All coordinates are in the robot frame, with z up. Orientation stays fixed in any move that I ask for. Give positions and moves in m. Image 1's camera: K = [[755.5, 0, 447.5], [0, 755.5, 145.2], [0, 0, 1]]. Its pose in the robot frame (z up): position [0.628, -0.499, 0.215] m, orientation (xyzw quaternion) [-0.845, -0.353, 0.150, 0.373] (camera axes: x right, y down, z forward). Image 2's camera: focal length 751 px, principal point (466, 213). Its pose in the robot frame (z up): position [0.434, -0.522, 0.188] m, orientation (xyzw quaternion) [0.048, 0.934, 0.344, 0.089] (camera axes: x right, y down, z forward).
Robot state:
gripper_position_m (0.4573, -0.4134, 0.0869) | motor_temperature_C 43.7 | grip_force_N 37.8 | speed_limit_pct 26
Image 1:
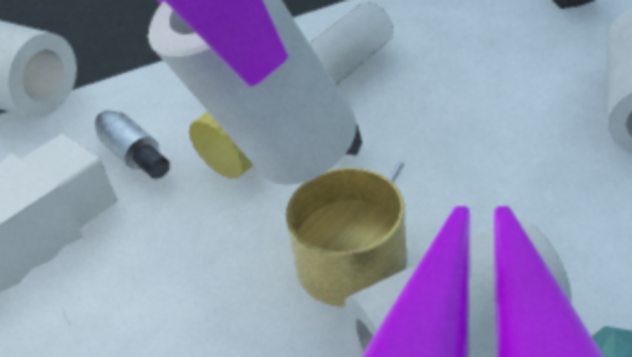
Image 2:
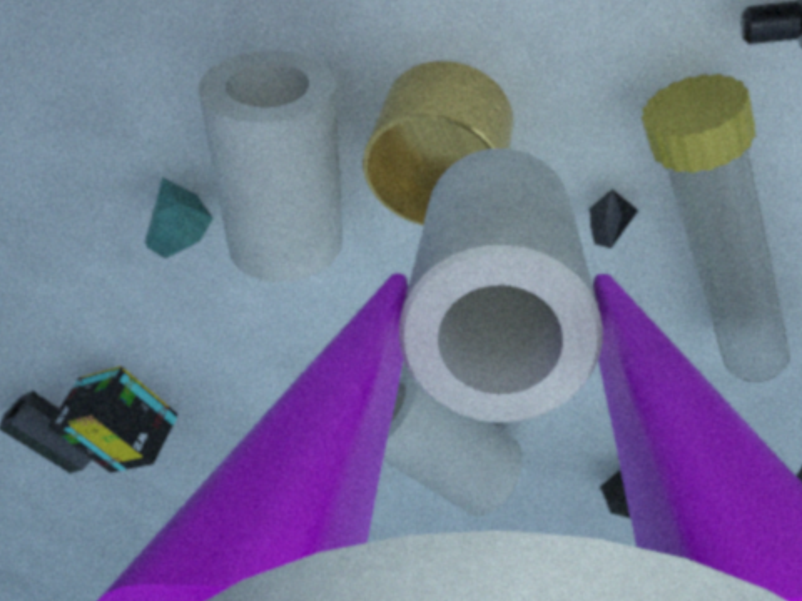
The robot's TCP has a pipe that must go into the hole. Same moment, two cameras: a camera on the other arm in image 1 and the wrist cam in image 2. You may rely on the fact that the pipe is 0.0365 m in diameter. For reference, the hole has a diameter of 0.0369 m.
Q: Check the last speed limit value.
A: 26%
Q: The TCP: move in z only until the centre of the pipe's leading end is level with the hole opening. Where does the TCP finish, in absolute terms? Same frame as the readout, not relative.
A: (0.4573, -0.4134, 0.0698)
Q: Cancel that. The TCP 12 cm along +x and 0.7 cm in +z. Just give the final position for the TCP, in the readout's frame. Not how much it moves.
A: (0.5773, -0.4134, 0.0939)
